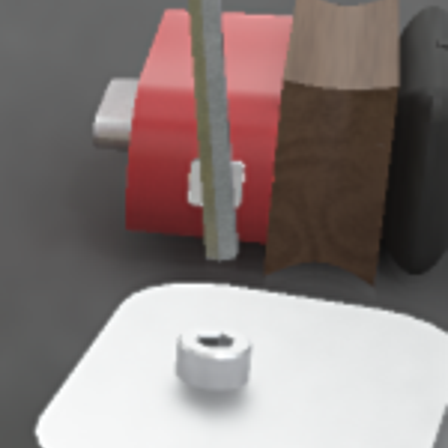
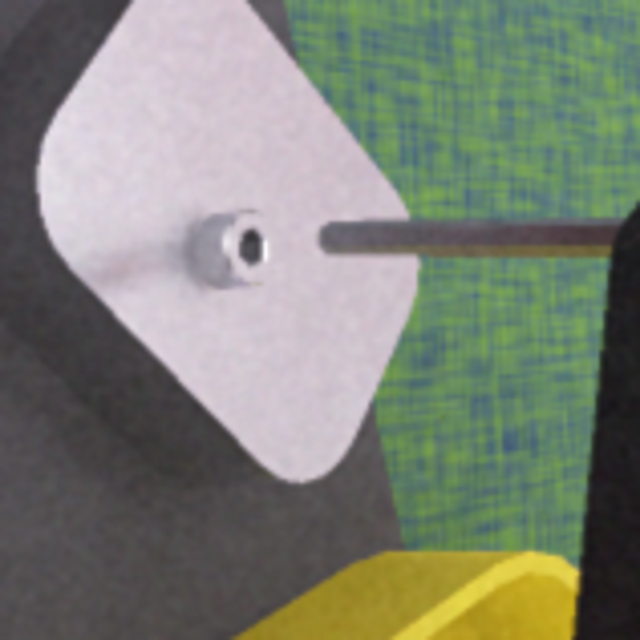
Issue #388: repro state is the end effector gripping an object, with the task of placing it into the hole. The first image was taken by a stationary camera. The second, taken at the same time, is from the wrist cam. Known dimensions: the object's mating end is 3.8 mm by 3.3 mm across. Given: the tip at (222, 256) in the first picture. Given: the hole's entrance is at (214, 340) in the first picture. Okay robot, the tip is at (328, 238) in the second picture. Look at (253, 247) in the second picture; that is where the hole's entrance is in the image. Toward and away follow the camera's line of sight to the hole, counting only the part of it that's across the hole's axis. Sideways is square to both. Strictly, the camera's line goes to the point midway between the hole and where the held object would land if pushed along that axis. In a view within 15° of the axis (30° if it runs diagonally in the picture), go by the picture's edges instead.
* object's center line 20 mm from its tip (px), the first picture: (210, 92)
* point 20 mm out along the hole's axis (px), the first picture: (228, 185)
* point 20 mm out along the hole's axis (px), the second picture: (397, 231)
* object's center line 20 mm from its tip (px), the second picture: (463, 237)
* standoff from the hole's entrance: 10.9 mm
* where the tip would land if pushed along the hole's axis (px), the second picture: (252, 246)
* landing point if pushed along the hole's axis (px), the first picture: (214, 339)
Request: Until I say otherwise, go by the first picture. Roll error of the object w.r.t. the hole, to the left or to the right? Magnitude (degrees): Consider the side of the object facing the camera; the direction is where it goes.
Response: Can't tell exactly from this view: probably between 9° left and 27° right. A closer look or another angle would help.
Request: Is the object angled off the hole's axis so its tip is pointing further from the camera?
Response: no
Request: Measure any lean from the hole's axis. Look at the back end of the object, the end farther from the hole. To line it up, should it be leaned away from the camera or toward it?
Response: Toward it
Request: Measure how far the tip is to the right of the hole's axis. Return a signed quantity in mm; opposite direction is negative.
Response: 0.0
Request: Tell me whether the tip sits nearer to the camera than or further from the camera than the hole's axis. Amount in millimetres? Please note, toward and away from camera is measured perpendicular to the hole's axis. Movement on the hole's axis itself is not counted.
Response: further, 0.2 mm
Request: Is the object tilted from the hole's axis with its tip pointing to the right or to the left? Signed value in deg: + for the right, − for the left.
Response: 8
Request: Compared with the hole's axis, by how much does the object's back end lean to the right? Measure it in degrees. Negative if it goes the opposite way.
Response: -8
